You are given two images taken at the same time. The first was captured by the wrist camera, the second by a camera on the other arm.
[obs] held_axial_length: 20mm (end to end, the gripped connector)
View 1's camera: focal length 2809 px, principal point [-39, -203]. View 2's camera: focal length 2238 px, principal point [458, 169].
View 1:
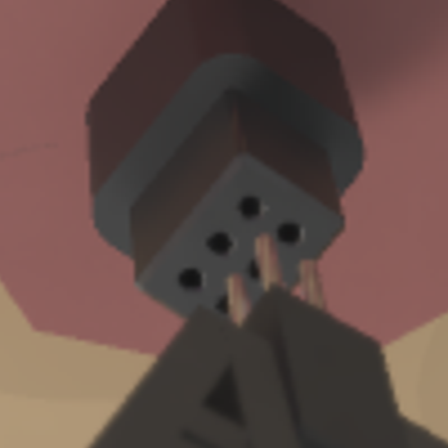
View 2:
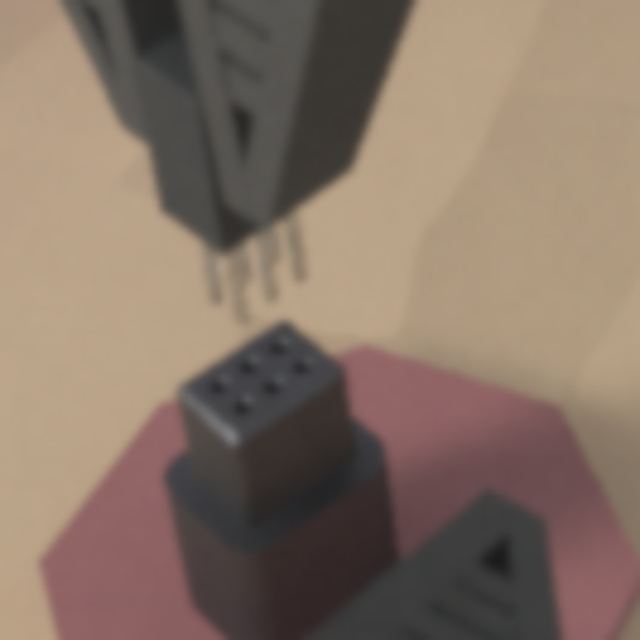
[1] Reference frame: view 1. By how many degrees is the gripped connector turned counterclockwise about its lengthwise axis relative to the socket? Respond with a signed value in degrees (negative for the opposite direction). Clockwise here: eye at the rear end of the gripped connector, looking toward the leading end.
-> 4
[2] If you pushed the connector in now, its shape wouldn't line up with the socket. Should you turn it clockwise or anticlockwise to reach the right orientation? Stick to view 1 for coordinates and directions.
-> Turn it clockwise.
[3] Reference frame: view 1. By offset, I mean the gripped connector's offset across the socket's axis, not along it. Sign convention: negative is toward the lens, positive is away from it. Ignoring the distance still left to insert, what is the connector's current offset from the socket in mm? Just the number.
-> -1
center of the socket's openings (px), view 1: [240, 257]
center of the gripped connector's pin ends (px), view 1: [257, 295]
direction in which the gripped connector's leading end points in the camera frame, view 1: [0.00, -0.33, 0.94]
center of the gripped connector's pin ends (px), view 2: [258, 288]
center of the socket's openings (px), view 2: [260, 375]
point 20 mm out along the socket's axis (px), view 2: [221, 144]
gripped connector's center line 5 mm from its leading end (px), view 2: [249, 233]
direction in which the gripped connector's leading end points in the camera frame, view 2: [0.05, 0.73, 0.68]
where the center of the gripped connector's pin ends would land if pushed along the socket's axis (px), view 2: [270, 361]
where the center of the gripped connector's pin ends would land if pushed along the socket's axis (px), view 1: [246, 233]
